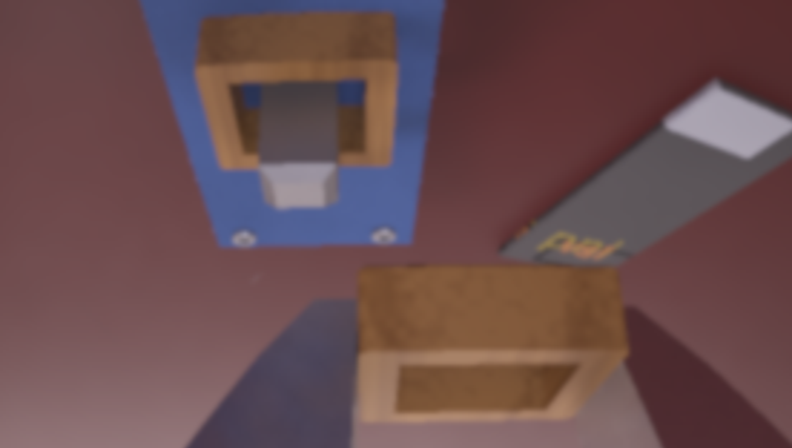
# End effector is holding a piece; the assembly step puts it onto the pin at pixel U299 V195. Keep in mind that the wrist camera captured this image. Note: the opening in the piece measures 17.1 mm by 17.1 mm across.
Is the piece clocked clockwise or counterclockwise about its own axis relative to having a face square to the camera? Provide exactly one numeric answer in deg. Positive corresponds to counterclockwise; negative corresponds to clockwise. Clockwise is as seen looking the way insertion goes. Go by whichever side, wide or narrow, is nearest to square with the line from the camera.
-8.3
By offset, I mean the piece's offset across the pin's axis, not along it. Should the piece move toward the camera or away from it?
away
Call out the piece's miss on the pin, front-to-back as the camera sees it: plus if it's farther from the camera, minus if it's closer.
-10.5 mm
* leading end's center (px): [476, 312]
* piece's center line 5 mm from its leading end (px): [478, 358]
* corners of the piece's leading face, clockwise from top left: [356, 264], [621, 264], [564, 350], [359, 352]
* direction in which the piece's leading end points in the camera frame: [-0.01, -0.96, 0.26]
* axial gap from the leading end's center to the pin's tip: 20.6 mm
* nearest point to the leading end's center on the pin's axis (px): [297, 350]
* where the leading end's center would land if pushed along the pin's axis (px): [463, 146]
